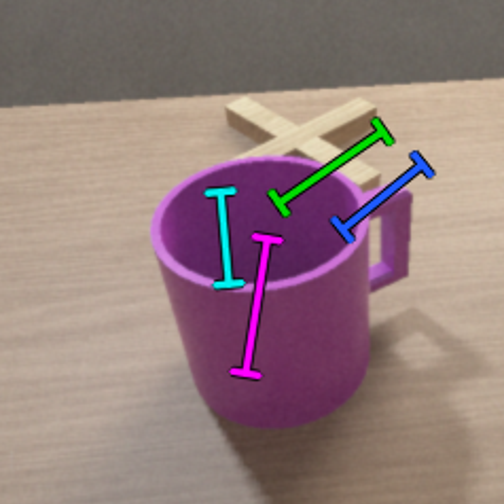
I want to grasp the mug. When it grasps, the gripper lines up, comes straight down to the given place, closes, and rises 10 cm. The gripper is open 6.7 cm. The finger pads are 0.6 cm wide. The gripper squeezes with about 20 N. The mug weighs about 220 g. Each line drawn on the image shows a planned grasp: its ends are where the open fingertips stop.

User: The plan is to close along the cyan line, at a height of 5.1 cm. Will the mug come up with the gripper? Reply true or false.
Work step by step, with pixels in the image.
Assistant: Open fingertips: [220, 191] and [228, 284]
Way in: clear.
The fingers overlap it by 3.3 cm from their tips.
Width at the pads: 0.7 cm
Once gripped, the pads press on it head-on.
Weight: about 220 g
Center of mass: [285, 298], 4.1 cm horizontally from the middle of where it's gripped
The pads can hold that.
Answer: true
